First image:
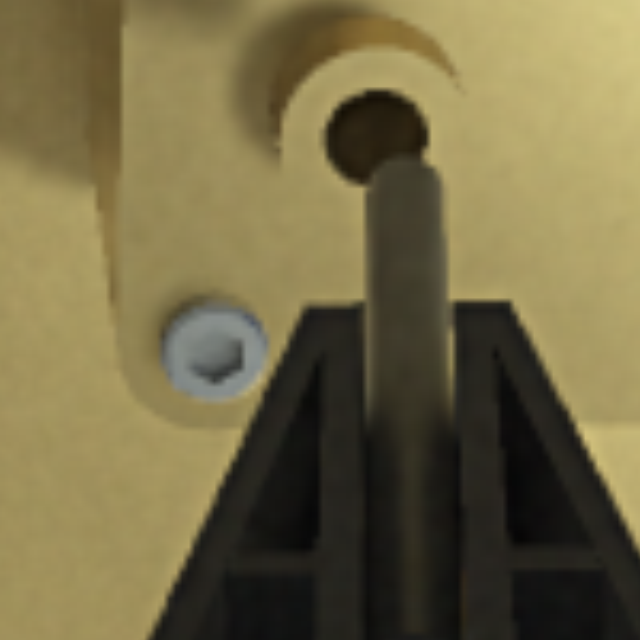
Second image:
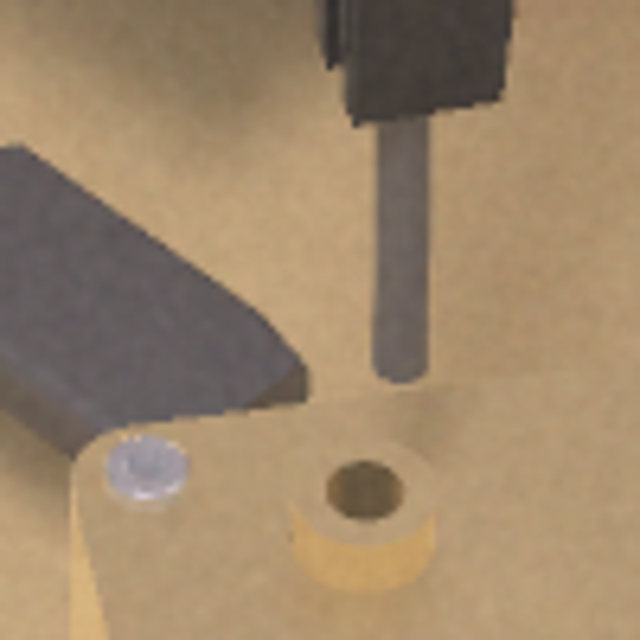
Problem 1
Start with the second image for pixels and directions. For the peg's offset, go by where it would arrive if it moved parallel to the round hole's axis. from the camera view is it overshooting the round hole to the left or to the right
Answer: to the right
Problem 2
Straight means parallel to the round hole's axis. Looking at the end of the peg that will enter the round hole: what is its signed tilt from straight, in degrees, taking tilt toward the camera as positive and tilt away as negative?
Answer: 7°
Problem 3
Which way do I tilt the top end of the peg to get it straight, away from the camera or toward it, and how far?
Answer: Toward the camera, 7 degrees
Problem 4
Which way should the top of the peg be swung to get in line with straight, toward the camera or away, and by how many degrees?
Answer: Toward the camera, 7°
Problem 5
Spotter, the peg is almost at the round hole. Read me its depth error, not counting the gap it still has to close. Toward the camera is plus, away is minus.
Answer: -1 mm
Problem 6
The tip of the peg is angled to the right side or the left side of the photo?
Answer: It is angled to the right side.
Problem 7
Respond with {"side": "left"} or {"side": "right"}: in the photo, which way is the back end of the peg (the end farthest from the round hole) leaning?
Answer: {"side": "left"}
